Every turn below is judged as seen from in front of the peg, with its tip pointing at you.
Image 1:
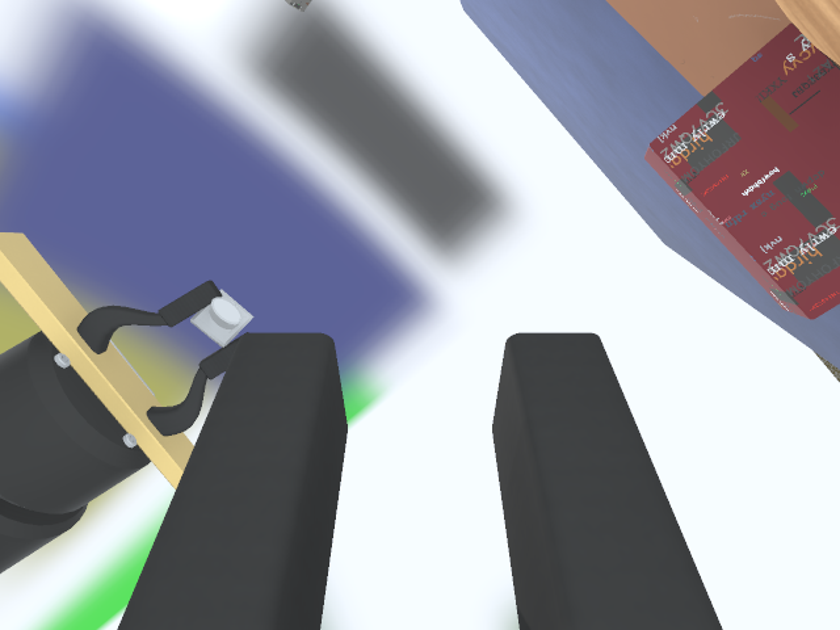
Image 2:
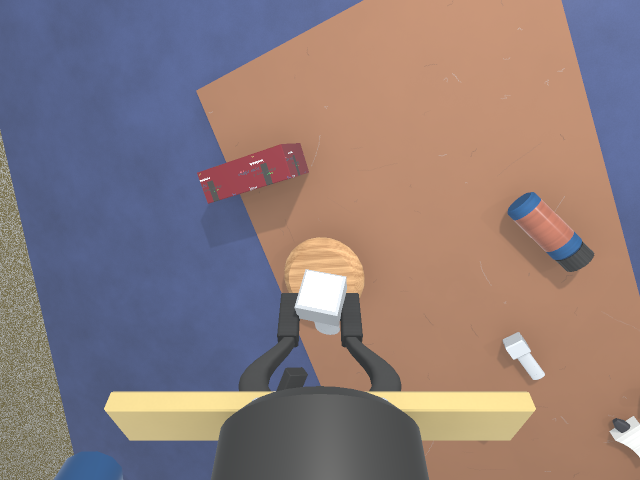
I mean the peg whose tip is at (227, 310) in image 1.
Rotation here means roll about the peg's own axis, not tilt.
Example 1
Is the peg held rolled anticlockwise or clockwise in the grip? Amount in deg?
13.7° anticlockwise
